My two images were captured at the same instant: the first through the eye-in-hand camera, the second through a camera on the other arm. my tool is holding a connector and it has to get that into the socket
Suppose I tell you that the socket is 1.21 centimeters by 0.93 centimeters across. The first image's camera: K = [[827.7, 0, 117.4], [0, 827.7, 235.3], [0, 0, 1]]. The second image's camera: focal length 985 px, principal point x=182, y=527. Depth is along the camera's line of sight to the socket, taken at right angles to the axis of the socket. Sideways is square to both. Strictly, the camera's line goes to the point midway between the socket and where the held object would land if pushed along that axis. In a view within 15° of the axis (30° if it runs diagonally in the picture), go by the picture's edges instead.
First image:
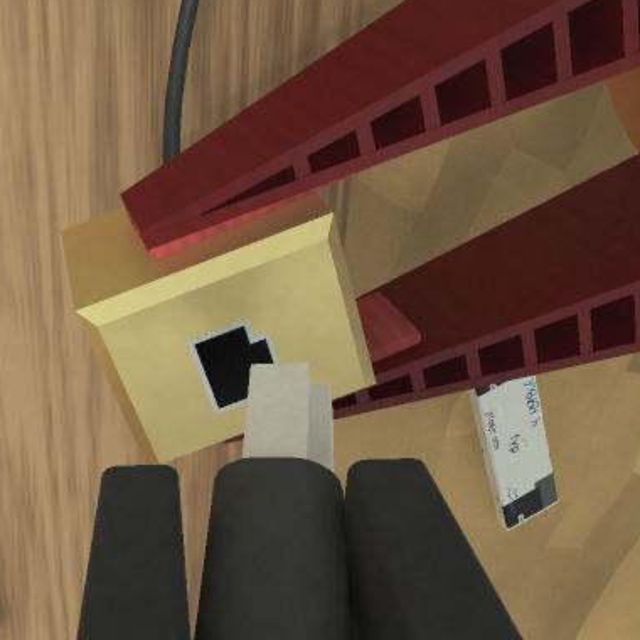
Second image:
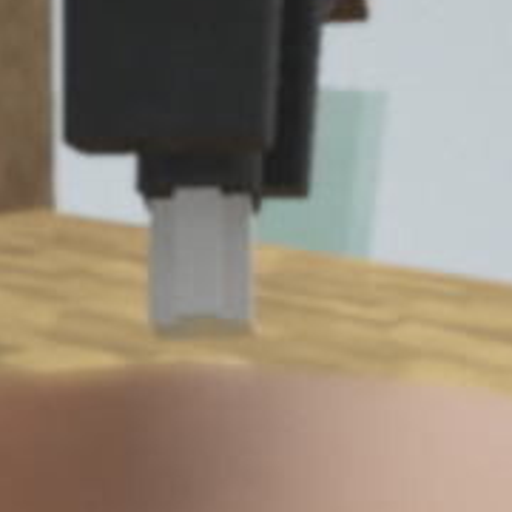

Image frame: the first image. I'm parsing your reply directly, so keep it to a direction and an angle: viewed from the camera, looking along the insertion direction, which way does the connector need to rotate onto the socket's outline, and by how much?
counterclockwise 7°

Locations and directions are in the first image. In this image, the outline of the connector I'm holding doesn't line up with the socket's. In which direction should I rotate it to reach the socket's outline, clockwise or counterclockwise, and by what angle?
Counterclockwise, 7°.

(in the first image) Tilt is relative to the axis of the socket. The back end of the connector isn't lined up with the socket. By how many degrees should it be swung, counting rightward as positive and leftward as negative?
+20°

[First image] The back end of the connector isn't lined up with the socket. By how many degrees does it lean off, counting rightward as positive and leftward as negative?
-20°

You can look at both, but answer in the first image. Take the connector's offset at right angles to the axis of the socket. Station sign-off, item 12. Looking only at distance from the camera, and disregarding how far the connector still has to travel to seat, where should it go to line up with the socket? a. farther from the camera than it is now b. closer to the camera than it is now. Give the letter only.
a

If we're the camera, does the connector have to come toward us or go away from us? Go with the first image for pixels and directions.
away from us

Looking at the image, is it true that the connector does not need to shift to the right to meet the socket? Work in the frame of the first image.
Yes

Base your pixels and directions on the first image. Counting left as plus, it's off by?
-4.6 mm
